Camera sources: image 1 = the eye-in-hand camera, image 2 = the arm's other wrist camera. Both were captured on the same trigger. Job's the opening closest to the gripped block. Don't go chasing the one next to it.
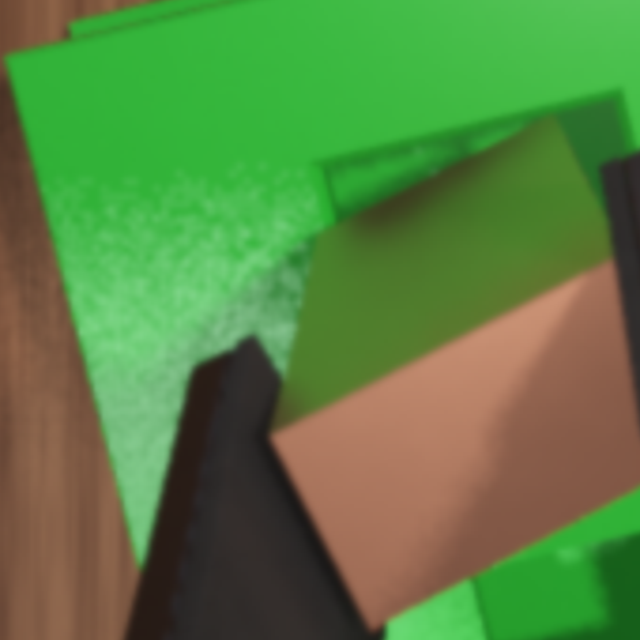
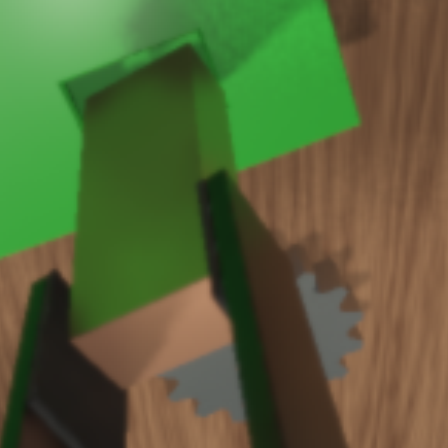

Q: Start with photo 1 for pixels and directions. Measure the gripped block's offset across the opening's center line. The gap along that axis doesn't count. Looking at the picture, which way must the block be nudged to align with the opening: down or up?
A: Up

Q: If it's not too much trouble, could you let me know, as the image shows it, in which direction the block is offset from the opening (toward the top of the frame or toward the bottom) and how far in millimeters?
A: Toward the bottom of the frame, 0.7 mm

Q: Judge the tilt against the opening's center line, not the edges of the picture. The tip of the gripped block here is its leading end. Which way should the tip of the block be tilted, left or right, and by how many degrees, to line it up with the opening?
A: Right, 6 degrees

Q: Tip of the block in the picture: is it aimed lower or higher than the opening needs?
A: lower

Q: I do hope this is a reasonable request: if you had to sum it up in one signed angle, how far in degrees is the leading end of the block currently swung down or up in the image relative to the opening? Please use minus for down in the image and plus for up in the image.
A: -3°

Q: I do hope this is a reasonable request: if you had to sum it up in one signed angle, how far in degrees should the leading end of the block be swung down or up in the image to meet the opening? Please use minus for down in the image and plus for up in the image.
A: +3°

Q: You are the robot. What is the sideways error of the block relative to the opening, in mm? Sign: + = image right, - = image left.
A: -1.7 mm

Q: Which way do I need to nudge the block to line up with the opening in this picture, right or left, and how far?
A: Right, 1.7 mm

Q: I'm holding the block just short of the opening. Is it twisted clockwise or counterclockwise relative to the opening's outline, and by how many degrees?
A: Counterclockwise, 13 degrees.

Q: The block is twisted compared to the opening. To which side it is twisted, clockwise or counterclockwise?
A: Counterclockwise
